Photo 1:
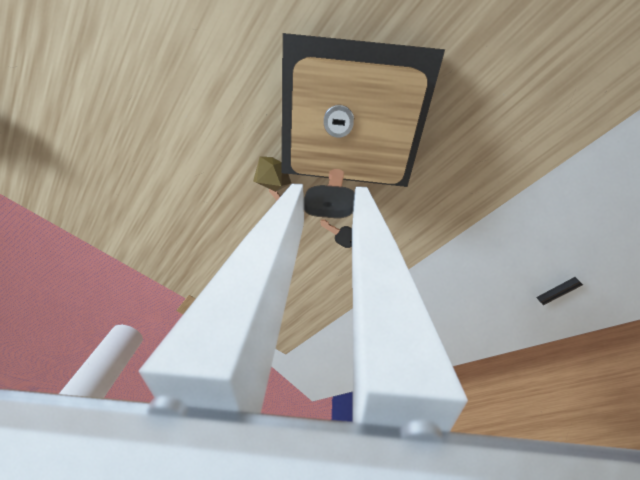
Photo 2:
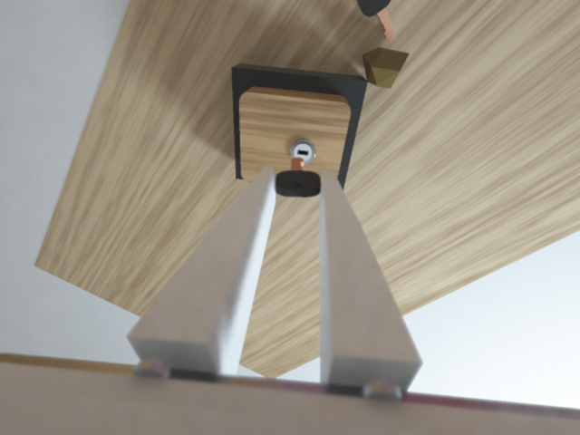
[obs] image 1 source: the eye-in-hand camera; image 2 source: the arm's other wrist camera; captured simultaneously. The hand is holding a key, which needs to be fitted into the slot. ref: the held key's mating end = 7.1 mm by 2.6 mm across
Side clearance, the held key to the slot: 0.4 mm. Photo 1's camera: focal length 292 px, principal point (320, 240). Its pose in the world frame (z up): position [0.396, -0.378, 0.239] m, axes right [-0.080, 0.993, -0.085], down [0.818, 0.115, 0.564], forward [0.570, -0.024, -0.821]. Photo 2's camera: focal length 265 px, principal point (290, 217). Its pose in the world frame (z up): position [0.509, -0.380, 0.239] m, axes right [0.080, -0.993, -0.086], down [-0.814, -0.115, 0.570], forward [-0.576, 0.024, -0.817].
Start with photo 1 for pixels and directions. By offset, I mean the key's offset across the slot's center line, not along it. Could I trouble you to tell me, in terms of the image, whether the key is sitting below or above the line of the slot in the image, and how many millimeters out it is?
Below, 13 mm
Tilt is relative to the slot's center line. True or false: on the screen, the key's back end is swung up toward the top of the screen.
False
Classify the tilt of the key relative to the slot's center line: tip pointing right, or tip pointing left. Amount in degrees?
right, 4°
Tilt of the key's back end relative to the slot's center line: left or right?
left
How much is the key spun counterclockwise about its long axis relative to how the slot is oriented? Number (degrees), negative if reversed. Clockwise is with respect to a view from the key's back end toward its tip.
4
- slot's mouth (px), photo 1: (338, 122)
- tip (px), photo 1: (337, 171)
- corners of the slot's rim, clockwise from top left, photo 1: (332, 118), (345, 119), (344, 125), (331, 124)
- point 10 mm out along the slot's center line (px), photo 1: (338, 126)
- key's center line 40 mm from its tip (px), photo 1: (326, 212)
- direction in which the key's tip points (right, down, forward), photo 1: [0.15, -0.59, 0.79]
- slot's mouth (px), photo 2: (302, 152)
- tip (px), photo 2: (297, 159)
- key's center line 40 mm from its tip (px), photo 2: (298, 192)
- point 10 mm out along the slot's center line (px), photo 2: (302, 158)
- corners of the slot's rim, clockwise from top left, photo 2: (297, 149), (308, 151), (308, 155), (297, 154)
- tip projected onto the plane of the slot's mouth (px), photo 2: (301, 134)
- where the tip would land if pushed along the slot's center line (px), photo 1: (339, 144)
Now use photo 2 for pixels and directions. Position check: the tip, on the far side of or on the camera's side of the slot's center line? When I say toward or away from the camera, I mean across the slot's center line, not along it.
camera's side
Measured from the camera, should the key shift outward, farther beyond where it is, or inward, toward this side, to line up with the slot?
Outward
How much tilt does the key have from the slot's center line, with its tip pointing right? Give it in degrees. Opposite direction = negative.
-3
